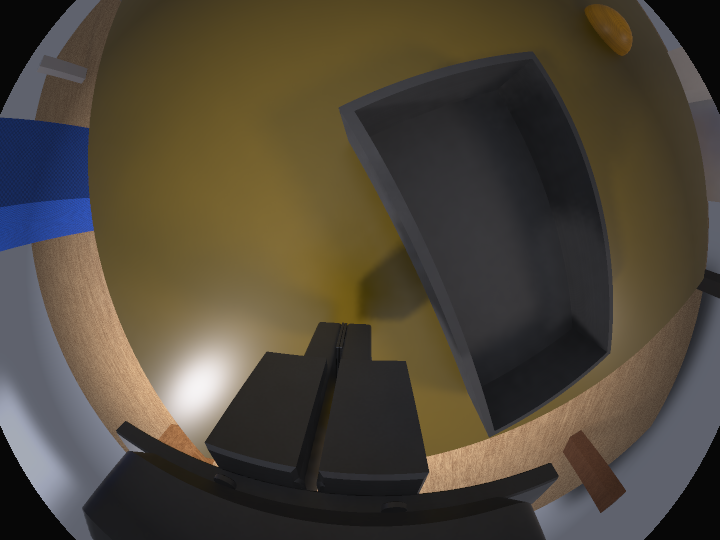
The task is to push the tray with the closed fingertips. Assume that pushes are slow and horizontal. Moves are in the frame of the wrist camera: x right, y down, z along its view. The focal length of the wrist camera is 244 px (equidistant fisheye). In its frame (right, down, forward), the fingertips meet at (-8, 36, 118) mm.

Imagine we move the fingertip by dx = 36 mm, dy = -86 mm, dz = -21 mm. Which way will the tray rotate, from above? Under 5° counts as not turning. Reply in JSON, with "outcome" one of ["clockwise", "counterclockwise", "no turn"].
{"outcome": "clockwise"}
